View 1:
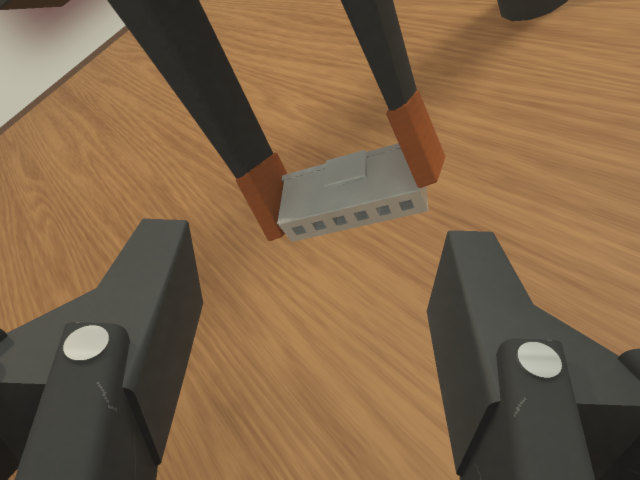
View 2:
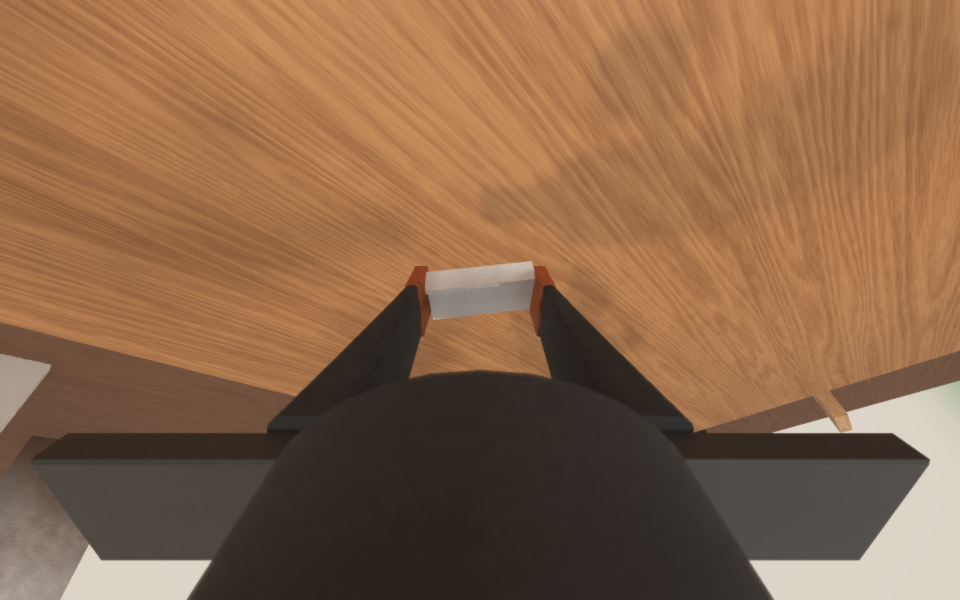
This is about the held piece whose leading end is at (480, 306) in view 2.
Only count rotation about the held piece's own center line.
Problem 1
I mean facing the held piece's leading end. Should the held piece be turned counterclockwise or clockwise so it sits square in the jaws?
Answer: Counterclockwise

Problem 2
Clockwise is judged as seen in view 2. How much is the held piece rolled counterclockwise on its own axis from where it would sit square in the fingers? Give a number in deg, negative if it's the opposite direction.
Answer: 8
